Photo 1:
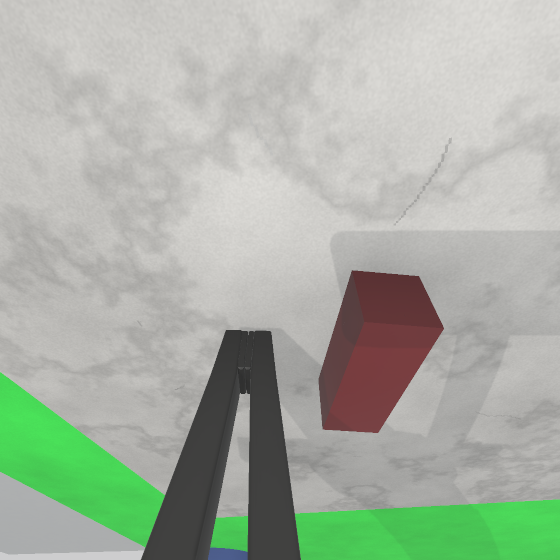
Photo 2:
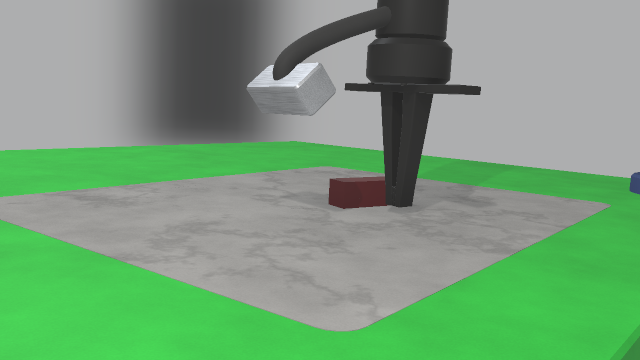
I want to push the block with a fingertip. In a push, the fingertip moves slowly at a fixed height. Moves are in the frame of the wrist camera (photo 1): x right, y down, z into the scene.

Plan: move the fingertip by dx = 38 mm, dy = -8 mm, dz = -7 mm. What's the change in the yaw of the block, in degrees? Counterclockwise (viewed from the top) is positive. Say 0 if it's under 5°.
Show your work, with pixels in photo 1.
The push goes from (249, 344) to (362, 324).
In photo 1, it goes mostly right.
The center of mass is at (366, 359). Projected to the push's height, it's at (364, 349).
The push's line passes above the center of mass.
Pushing right, above the center of mass, turns it clockwise.
Answer: -29

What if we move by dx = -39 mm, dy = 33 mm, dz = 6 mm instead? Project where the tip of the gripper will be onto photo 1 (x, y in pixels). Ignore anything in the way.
(144, 430)

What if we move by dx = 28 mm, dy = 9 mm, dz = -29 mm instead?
(347, 399)
